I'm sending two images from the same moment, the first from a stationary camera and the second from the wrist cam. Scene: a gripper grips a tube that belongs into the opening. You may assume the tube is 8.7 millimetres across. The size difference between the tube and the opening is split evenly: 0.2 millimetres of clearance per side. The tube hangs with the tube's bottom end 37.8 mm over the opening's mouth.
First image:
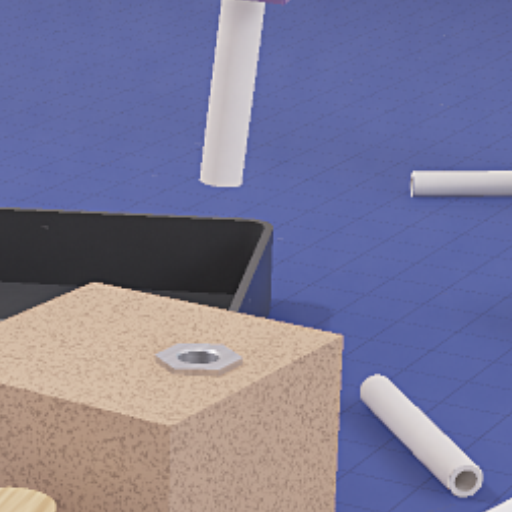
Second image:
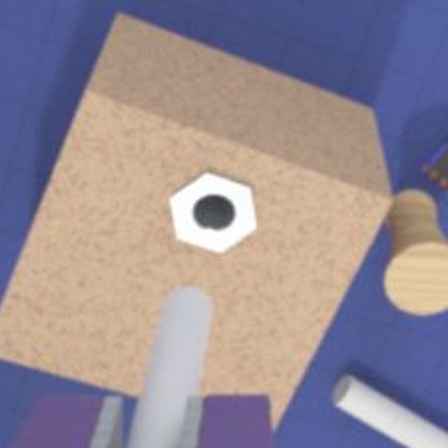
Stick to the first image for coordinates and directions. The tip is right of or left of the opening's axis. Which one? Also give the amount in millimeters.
right, 3.7 mm

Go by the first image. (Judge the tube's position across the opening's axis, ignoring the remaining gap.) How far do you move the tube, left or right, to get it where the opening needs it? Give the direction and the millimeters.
3.7 mm left

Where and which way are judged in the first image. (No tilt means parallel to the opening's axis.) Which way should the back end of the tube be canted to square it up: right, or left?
It should be canted left.

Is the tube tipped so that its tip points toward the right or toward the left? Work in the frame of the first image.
Its tip points toward the left.

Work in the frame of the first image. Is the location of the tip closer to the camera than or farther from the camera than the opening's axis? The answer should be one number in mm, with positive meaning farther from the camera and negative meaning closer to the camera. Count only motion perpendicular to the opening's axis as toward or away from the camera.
2.0

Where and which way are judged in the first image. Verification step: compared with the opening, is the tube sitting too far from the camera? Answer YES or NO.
YES
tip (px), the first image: [220, 181]
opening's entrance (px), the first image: [198, 356]
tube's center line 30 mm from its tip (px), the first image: [238, 37]
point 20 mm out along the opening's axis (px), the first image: [200, 266]
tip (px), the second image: [187, 308]
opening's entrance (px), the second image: [213, 213]
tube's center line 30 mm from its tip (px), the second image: [165, 414]
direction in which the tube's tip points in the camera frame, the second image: [-0.08, -0.28, 0.96]
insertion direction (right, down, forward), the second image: [-0.11, -0.37, 0.92]
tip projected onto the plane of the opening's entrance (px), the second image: [200, 199]
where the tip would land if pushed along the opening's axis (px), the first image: [216, 353]

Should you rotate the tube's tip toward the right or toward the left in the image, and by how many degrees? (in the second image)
Toward the left, 2°
